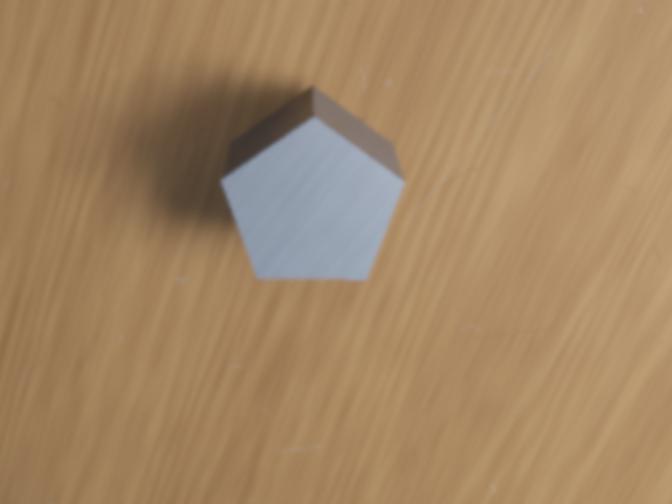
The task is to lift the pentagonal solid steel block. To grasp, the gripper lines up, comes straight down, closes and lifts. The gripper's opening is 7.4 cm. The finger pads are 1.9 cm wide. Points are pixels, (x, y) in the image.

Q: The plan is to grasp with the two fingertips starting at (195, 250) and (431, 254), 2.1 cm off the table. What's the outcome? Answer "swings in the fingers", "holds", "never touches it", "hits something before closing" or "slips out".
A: holds
